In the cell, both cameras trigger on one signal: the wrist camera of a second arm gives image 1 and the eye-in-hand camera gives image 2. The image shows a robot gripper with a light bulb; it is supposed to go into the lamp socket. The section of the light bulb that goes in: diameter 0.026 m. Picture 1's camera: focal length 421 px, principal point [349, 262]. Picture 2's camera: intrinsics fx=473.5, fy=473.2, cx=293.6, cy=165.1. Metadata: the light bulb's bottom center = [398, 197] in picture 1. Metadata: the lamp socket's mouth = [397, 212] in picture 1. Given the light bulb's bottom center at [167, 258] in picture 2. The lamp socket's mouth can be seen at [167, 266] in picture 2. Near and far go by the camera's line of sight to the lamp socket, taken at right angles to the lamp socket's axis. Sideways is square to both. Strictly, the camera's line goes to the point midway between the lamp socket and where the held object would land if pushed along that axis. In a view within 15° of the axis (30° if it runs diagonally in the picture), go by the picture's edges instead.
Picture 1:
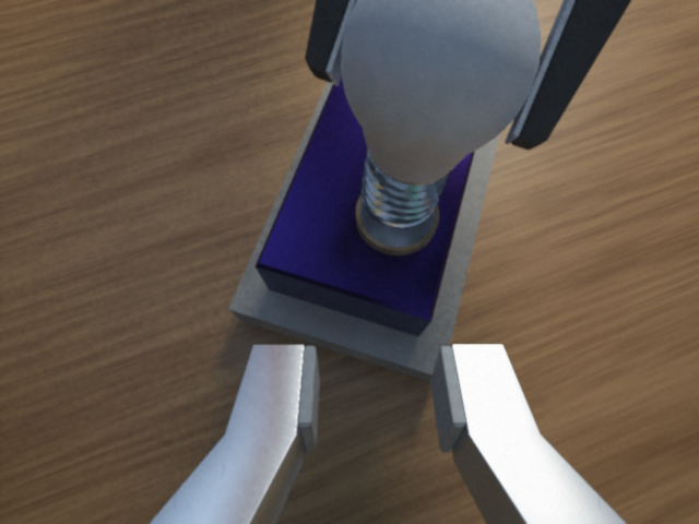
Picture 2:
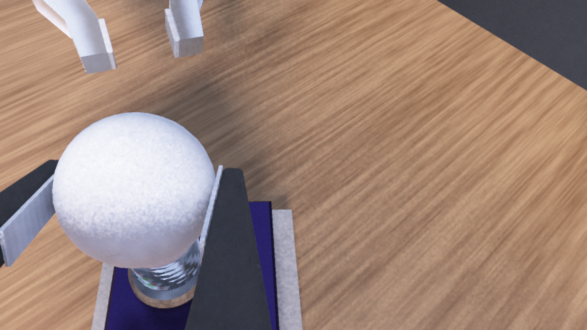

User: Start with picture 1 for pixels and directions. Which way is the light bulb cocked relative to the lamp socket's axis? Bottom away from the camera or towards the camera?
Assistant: towards
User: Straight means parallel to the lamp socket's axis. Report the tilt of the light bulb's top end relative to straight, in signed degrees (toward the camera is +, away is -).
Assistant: -5°
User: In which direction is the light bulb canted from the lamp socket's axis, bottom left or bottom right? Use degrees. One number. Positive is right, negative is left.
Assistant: -2
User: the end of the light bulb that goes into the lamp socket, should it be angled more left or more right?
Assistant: right
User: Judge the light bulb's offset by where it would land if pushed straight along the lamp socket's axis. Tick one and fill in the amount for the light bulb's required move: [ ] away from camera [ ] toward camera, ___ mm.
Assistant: Toward camera, 0.9 mm
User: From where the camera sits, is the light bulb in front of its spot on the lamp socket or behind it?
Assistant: behind
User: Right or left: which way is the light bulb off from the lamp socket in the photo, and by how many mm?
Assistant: Left, 0.9 mm
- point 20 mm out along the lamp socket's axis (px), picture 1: [404, 182]
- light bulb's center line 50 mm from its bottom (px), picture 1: [432, 76]
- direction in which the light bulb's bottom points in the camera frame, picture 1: [-0.05, 0.43, 0.90]
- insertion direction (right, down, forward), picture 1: [0.00, 0.36, 0.93]
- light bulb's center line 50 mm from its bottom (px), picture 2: [141, 195]
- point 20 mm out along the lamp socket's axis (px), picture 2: [161, 242]
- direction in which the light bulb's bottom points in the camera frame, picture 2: [-0.08, 0.53, 0.85]
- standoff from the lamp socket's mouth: 0.0087 m
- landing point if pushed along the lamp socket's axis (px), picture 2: [169, 268]
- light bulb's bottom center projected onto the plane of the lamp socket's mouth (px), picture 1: [395, 209]
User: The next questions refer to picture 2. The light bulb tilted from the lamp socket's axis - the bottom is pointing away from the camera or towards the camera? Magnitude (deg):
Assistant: away, 5°
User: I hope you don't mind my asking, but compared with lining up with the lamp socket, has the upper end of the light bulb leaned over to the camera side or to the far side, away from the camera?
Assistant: Camera side
